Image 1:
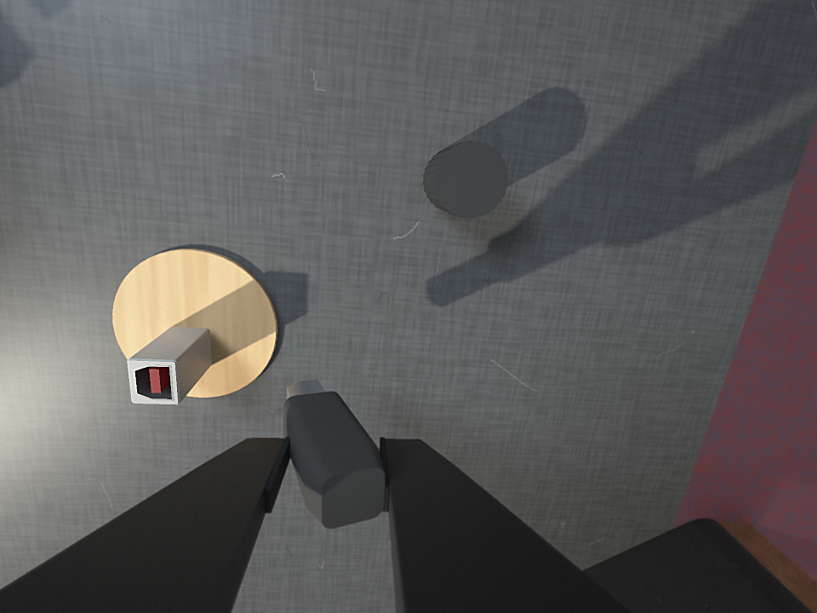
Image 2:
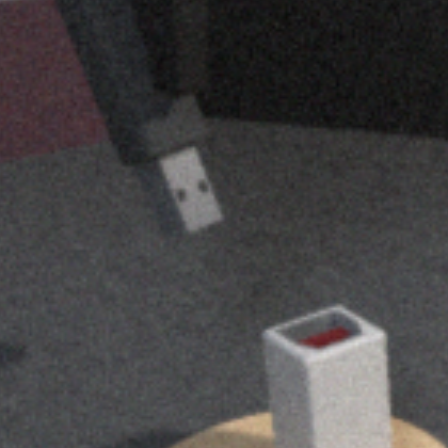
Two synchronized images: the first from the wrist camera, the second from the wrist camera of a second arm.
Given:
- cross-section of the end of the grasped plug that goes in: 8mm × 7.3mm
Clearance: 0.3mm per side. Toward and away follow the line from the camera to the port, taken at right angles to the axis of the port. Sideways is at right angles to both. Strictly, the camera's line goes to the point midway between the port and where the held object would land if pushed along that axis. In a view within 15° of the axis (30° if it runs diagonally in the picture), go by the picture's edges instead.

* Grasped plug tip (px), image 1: x=302, y=396
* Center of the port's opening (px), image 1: x=153, y=382
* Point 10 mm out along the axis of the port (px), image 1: x=131, y=403
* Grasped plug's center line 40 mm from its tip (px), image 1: x=348, y=487
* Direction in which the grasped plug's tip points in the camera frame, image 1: [-0.40, -0.16, 0.90]
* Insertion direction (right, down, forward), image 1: [-0.09, -0.29, 0.95]
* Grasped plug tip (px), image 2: x=196, y=227
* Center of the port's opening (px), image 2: x=323, y=331
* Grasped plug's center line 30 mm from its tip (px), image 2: x=119, y=34
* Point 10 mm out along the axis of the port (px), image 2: x=317, y=259
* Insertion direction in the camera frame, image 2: [0.01, 0.93, 0.36]
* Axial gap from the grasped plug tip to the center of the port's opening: 3.6 mm
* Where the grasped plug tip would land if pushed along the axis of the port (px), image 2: x=199, y=250
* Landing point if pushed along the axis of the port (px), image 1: x=304, y=389
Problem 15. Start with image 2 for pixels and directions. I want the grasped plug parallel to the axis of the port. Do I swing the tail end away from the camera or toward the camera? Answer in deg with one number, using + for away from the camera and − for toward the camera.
-13.0
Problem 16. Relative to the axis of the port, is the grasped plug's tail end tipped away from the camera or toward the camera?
Away
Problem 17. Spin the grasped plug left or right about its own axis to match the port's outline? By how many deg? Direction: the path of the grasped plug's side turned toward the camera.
Left, 1.0°
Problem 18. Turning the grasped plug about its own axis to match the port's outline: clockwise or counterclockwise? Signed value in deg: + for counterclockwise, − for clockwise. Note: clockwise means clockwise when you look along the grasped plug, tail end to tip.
-1.0
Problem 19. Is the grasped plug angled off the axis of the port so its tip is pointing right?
Yes
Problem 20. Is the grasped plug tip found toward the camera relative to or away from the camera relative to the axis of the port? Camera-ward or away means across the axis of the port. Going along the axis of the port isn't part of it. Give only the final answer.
Away
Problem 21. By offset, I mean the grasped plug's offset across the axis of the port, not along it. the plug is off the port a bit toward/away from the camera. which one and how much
away, 32.3 mm
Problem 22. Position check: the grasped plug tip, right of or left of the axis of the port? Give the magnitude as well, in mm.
Left, 15.4 mm
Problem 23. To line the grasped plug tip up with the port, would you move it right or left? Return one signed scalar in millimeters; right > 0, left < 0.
15.4
